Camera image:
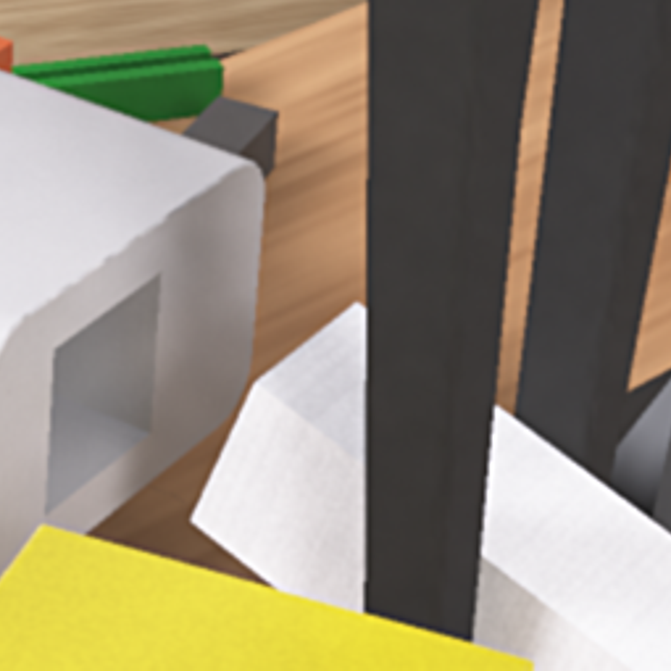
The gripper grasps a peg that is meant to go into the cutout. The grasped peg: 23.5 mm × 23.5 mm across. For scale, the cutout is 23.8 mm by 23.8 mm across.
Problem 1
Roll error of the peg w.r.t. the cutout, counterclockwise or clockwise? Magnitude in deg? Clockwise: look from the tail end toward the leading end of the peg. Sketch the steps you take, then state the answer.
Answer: Across its leading end, its midline runs from (242,478) to (307,341)
Matched to the cutout, that would run from (242,478) to (307,341)
So it's rolled about 0°
=> 0°

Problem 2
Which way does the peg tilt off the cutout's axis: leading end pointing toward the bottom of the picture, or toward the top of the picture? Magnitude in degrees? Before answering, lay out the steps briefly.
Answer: Leading end at (274,410)
30 mm back along its center line: (472,562)
If it were straight, that would be at (492,498)
The difference has a component of 66.6 px toward the bottom of the picture
At about 8.6 px/mm, that's 66.6 / 8.6 = 7.7 mm
Its tail end leans asin(7.7 / 30) = 15° that way, so its leading end points toward the top of the picture
=> 15° up

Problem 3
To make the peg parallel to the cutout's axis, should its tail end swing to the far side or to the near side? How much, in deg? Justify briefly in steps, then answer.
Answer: If it were straight, the peg would be seen about 66° from end-on
It's seen about 77° from end-on
Its tail end leans 77 - 66 = 11° to the far side, so its leading end points to the near side
=> 11° to the near side
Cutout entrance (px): (103,392)
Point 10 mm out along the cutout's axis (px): (170,420)
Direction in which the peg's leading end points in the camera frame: [-0.76, -0.53, 0.37]
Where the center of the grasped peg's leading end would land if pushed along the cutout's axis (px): (117,347)
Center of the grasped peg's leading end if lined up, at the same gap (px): (260,457)
